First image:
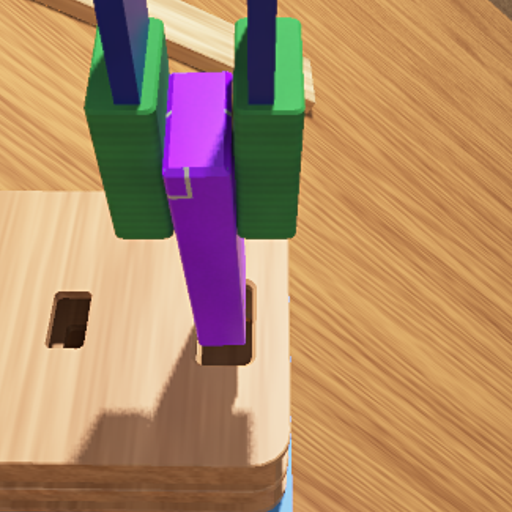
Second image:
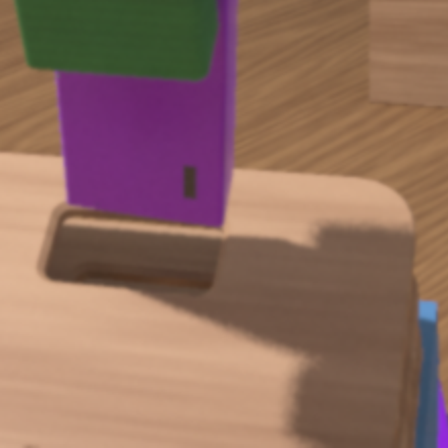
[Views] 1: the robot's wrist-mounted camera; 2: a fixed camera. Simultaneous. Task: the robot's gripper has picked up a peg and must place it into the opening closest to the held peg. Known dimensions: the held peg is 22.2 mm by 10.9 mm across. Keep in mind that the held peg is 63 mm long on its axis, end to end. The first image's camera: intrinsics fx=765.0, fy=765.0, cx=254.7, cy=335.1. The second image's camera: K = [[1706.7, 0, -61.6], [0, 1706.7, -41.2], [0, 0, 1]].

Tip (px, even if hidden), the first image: [223, 305]
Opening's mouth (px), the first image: [225, 320]
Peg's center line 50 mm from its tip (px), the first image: [205, 170]
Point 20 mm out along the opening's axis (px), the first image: [222, 272]
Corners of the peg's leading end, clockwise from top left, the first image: [205, 268], [242, 268], [241, 343], [203, 344]
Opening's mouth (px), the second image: [132, 246]
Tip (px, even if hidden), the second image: [150, 190]
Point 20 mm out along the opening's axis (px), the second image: [112, 156]
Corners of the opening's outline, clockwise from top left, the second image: [60, 202], [225, 216], [210, 292], [39, 276]
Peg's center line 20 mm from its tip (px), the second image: [147, 98]
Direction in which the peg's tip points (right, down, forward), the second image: [0.10, 0.71, 0.70]
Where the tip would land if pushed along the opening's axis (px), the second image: [162, 247]
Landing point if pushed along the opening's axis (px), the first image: [225, 335]

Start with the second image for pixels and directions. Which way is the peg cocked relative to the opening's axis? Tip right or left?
Left

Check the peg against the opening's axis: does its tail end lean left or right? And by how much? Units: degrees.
Right, 6 degrees

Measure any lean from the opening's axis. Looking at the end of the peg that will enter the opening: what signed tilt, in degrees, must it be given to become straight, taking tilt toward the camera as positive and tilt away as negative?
4°

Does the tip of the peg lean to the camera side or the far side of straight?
It leans to the far side, by 4°.

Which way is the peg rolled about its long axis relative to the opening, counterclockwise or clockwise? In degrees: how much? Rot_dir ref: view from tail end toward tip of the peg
Counterclockwise, 1 degree

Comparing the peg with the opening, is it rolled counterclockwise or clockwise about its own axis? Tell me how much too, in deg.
Counterclockwise, 1 degree

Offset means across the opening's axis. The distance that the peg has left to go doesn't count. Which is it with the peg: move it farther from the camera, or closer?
Move it farther from the camera, 1.4 mm.

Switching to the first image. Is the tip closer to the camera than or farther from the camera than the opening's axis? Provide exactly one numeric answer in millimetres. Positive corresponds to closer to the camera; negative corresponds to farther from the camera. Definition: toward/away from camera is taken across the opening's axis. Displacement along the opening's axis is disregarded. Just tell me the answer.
+4.4

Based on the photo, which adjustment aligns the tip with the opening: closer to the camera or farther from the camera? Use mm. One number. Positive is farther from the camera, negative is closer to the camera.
+4.4
